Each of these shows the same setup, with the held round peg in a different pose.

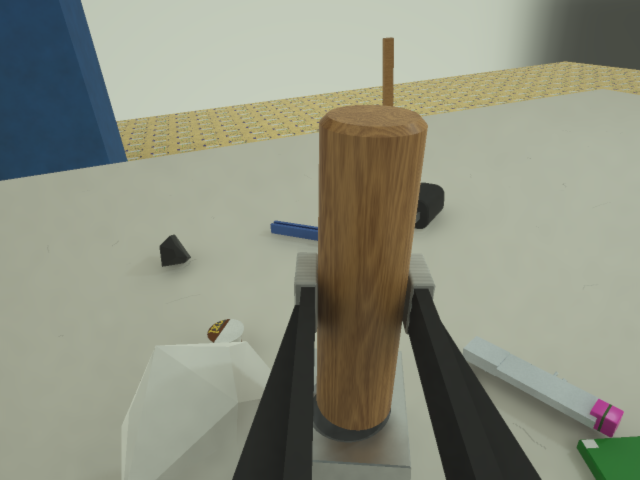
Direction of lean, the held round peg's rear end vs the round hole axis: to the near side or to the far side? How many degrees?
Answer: Near side, 0.2°
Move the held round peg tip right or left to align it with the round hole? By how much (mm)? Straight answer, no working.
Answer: Left, 2.2 mm
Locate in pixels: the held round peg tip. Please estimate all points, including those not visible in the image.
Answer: [353, 401]
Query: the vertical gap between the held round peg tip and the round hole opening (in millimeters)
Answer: 3.1 mm

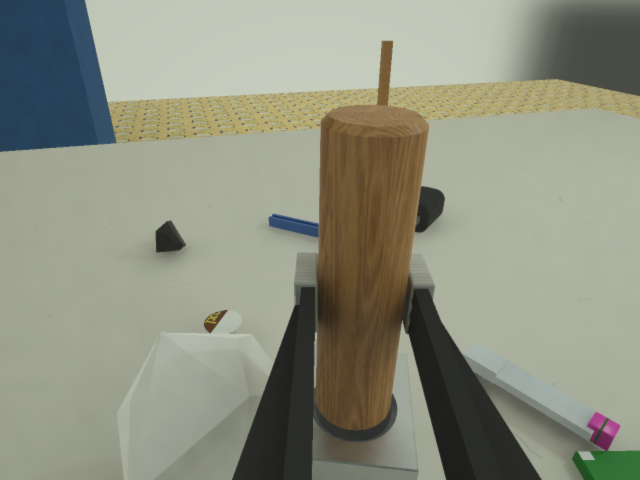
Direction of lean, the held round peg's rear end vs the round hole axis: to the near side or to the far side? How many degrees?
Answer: 0.0°
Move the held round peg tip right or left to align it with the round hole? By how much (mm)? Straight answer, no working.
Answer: Right, 0.3 mm
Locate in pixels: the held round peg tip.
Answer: [352, 401]
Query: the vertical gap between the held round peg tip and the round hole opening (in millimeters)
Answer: 1.0 mm

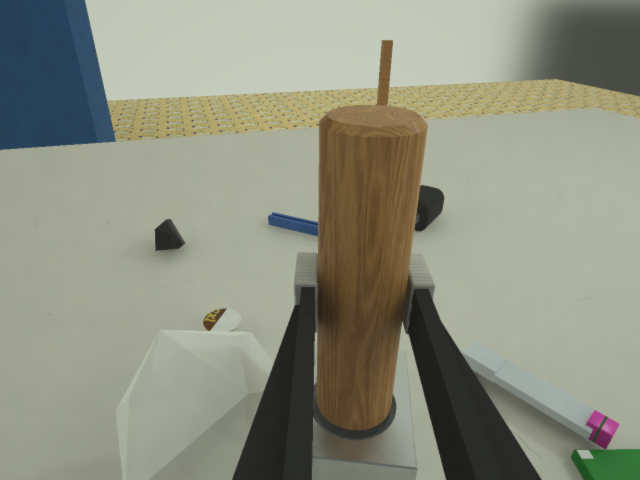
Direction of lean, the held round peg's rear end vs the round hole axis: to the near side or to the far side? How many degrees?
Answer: 0.0°
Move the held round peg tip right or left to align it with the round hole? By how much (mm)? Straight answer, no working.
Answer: Left, 0.4 mm
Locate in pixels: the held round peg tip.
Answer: [353, 401]
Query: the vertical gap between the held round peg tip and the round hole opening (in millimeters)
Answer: 0.2 mm

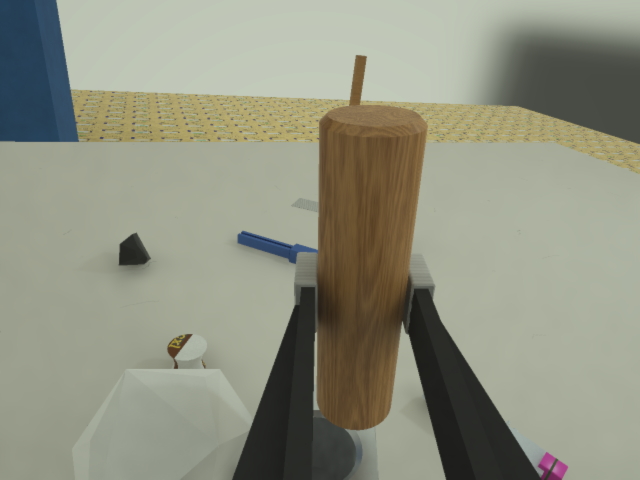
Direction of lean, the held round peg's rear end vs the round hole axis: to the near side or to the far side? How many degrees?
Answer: Near side, 1.9°
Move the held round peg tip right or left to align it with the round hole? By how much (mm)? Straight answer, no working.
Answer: Left, 9.6 mm
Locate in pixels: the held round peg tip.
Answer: [353, 401]
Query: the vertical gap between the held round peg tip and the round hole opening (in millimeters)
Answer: 16.4 mm

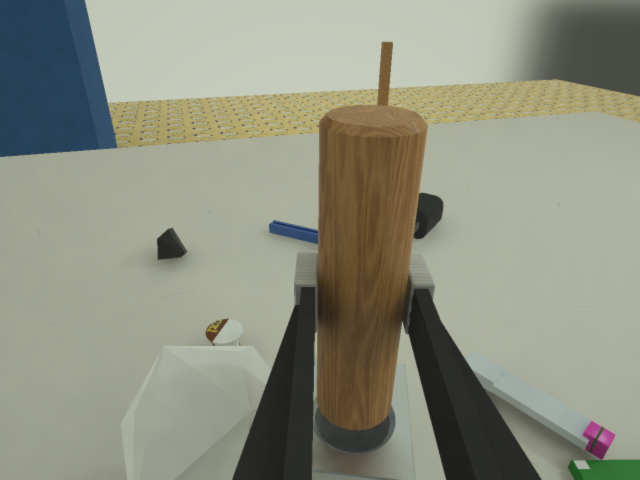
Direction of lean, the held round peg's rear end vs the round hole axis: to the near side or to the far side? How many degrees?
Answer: 0.0°
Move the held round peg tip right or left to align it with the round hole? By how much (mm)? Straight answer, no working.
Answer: 0.0 mm
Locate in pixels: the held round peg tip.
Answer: [353, 401]
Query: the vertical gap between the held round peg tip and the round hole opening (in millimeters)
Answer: 7.5 mm

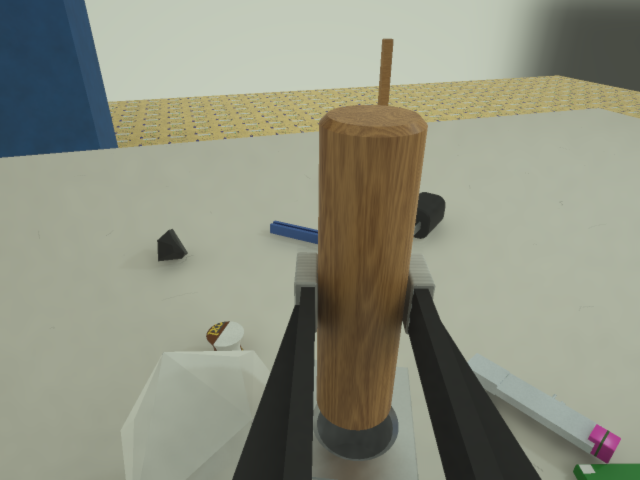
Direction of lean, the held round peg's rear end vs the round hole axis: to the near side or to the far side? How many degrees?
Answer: Far side, 0.3°
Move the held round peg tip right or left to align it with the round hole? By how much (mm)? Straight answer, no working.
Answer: Right, 1.0 mm
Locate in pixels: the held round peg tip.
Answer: [353, 401]
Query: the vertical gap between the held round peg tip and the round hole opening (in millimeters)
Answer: 7.6 mm

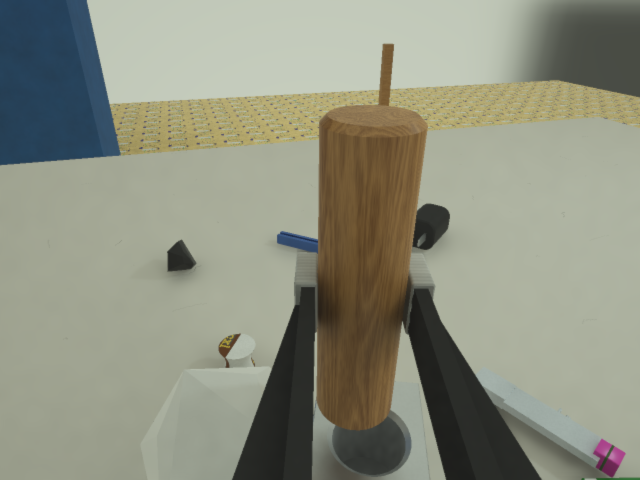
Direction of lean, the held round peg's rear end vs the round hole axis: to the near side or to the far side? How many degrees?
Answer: 0.0°
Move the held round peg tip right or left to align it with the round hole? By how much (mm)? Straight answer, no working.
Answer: Right, 7.0 mm
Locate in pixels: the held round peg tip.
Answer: [353, 401]
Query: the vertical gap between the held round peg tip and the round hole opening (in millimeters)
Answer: 17.3 mm

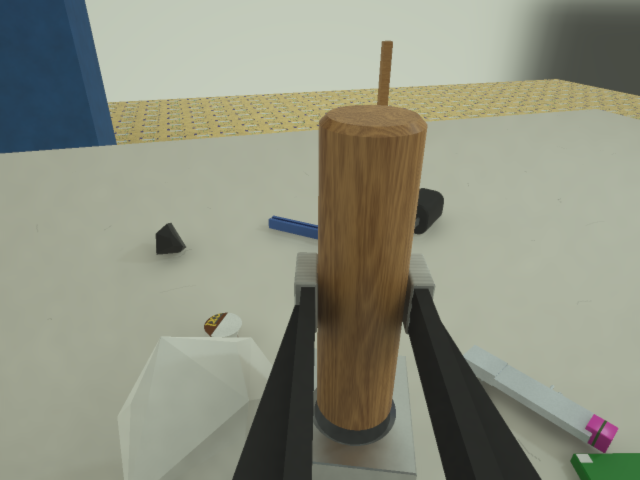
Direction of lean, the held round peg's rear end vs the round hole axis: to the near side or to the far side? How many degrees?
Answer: 0.0°
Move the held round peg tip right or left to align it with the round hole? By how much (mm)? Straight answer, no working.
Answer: Left, 0.4 mm
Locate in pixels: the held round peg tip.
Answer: [353, 401]
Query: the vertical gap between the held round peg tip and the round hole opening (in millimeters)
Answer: 2.9 mm
